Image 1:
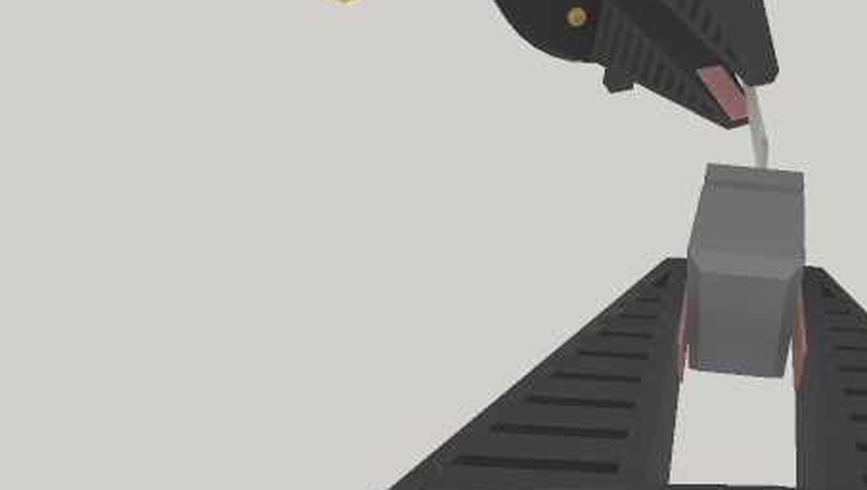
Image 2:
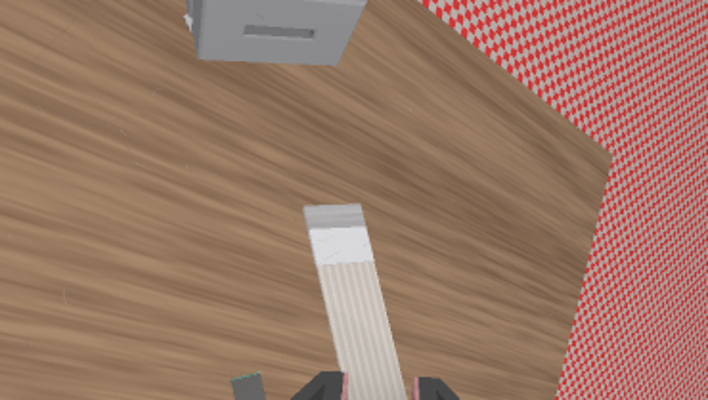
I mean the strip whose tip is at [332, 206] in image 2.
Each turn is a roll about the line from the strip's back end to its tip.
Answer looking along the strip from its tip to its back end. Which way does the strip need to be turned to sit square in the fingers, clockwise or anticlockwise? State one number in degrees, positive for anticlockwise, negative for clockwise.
-17
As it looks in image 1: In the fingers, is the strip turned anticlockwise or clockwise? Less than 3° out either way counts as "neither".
anticlockwise
